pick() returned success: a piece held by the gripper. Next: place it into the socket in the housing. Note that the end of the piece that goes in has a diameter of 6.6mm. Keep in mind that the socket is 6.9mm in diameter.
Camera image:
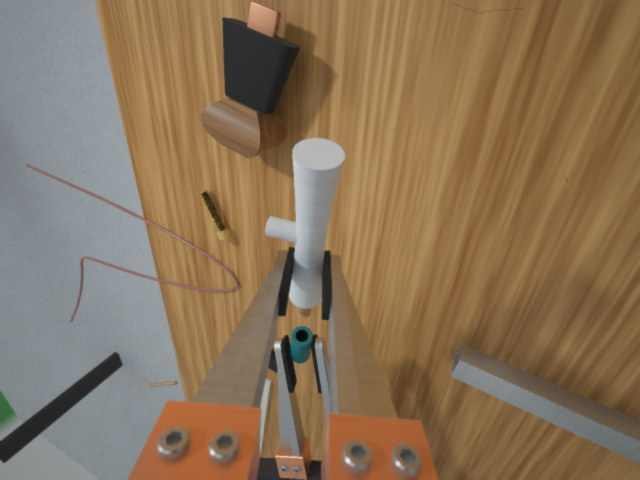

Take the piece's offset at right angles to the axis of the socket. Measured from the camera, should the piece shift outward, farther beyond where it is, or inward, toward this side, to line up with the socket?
Outward
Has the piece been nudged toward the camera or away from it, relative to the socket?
Toward it
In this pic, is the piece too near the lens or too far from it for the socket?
Too near
